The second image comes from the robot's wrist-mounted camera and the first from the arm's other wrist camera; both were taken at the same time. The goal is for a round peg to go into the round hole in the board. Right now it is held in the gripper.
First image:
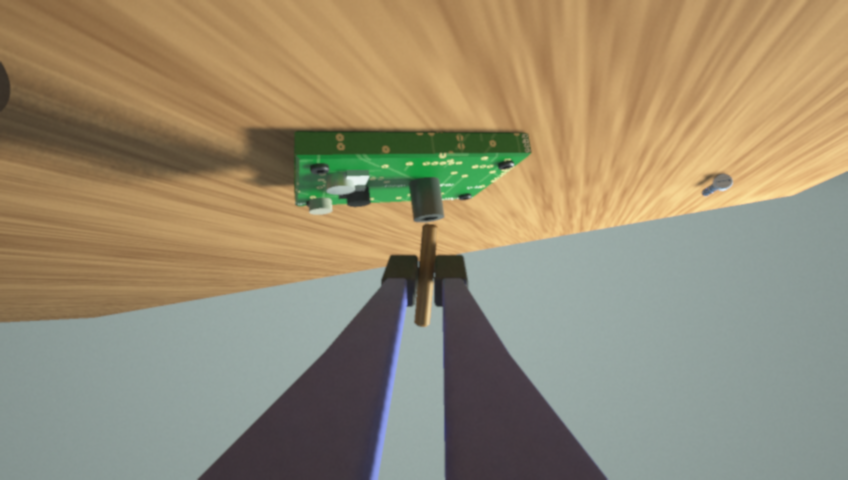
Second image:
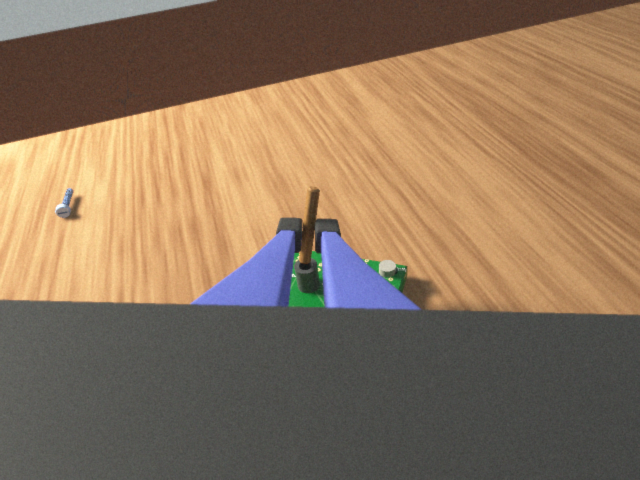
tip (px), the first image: [430, 224]
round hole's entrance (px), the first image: [428, 218]
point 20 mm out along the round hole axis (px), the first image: [438, 285]
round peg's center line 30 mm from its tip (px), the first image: [422, 321]
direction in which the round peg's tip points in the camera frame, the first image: [0.08, -0.99, -0.12]
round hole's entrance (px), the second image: [305, 265]
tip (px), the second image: [304, 262]
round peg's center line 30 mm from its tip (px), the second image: [313, 191]
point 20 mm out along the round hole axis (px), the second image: [299, 227]
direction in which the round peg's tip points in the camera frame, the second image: [-0.12, 0.91, 0.40]
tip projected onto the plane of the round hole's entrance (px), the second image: [305, 265]
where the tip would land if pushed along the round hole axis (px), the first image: [429, 218]
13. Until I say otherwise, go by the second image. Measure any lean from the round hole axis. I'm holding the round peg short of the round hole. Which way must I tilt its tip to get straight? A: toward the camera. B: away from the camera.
B
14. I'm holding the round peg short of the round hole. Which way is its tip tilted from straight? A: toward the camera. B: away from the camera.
A
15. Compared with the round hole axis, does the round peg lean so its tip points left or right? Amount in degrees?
left, 15°
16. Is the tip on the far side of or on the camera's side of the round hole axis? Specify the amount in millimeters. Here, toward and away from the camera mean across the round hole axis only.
far side, 0.2 mm
